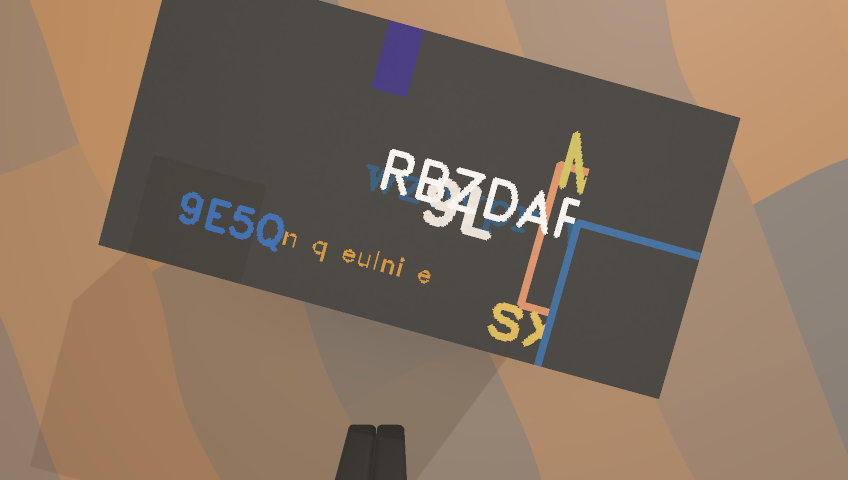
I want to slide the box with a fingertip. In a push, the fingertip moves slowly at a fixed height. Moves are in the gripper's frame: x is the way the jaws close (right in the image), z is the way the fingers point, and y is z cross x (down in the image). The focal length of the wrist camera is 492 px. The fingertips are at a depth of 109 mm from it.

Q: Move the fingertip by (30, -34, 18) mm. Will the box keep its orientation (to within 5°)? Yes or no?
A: No
